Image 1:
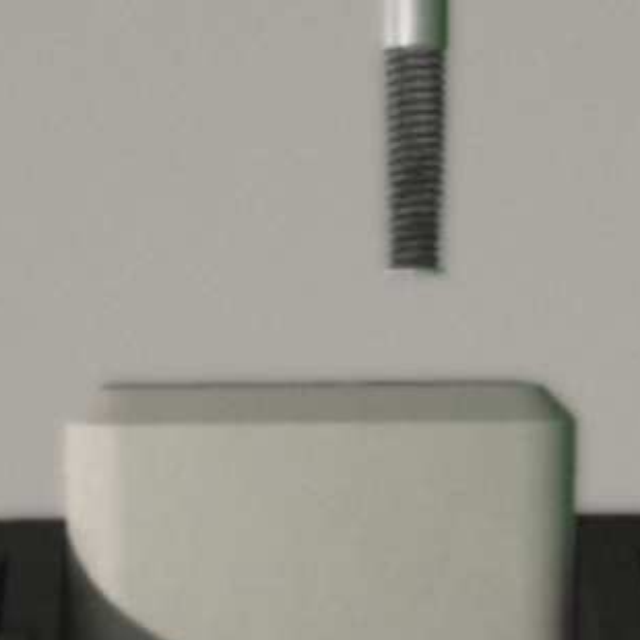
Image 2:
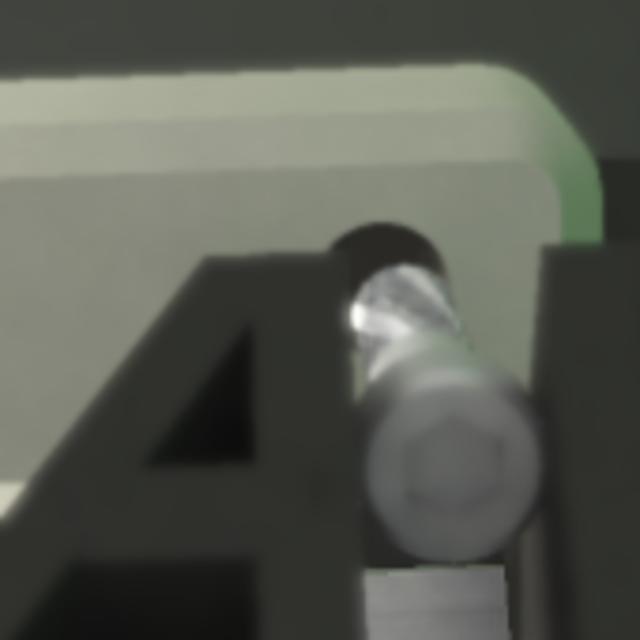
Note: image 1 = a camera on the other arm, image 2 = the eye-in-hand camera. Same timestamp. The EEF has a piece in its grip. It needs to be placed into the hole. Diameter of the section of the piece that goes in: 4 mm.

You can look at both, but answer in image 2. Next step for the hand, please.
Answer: It's lined up and straight, so slide it straight in.
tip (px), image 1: (414, 274)
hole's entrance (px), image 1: (406, 382)
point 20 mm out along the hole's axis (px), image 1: (407, 35)
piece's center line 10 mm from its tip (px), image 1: (415, 100)
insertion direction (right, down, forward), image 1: [0.01, 0.99, 0.14]
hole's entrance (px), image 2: (381, 289)
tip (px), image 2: (403, 314)
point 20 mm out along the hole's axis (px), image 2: (413, 393)
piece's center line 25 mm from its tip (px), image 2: (451, 463)
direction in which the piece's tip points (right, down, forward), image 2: [-0.02, -0.19, 0.98]
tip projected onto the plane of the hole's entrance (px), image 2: (394, 285)
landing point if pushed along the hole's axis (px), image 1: (414, 382)
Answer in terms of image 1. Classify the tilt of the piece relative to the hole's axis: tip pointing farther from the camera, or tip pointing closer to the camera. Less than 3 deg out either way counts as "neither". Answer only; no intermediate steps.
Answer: neither
